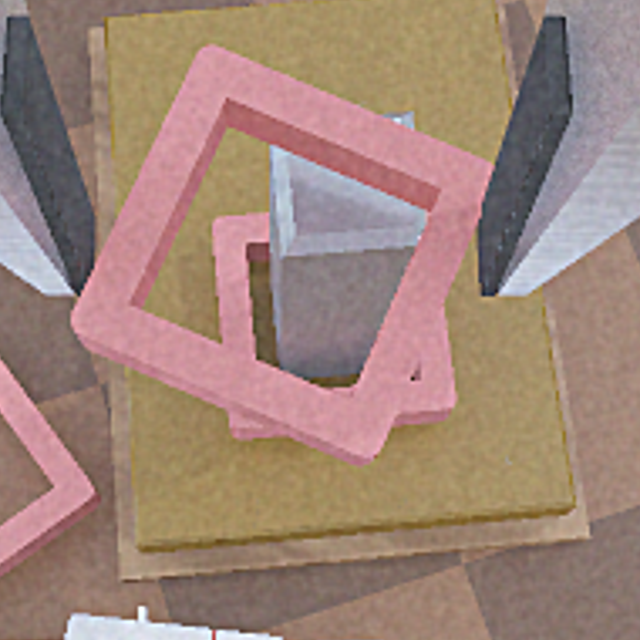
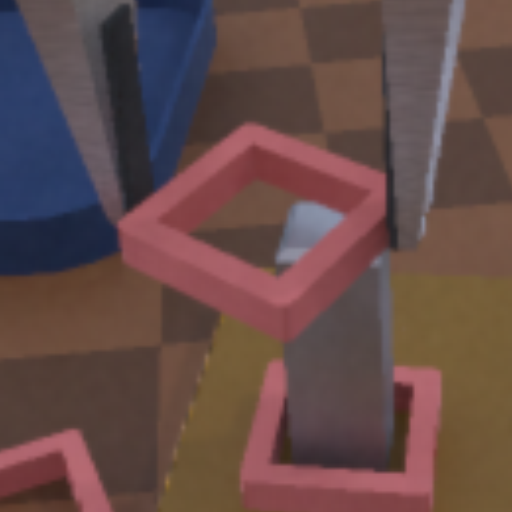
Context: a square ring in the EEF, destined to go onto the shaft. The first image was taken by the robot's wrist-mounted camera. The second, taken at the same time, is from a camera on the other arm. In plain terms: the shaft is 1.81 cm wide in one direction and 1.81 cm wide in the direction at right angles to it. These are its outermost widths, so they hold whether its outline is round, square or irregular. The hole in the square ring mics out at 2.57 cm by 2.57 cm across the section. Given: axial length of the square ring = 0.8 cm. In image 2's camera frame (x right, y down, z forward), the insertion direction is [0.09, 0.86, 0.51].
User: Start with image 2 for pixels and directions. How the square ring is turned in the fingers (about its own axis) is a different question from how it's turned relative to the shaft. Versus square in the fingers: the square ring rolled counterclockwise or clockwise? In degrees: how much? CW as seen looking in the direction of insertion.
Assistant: 24° clockwise
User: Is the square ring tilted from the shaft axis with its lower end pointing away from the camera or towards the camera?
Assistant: Away
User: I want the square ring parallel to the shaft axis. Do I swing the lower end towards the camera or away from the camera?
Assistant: Towards
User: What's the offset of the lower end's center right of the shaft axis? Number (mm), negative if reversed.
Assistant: -11.4
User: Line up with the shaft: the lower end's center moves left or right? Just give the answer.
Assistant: Right
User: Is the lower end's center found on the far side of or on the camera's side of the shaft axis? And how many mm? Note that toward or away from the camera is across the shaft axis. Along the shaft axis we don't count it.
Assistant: 11.3 mm to the camera's side
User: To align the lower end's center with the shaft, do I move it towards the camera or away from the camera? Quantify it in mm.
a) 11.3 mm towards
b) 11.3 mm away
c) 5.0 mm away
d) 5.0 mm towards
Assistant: b
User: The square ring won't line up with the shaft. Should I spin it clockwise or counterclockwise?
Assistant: Spin it 29° counterclockwise.
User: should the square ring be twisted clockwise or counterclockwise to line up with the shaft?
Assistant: counterclockwise
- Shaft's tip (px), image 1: (348, 176)
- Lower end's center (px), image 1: (284, 266)
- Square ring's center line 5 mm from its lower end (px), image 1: (286, 253)
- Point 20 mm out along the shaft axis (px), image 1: (359, 88)
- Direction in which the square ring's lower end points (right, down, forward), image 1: [-0.03, 0.16, 0.99]
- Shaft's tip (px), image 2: (332, 225)
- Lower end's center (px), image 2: (268, 241)
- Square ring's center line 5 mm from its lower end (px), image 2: (265, 218)
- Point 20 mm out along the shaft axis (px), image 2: (327, 127)
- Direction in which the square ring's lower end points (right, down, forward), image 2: [0.09, 0.80, 0.60]
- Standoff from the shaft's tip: 5.1 mm
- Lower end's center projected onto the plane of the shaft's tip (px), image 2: (270, 266)
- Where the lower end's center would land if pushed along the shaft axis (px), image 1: (284, 283)
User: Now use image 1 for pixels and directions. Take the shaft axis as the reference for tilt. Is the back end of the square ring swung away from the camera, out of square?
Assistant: No
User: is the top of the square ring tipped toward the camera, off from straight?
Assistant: yes
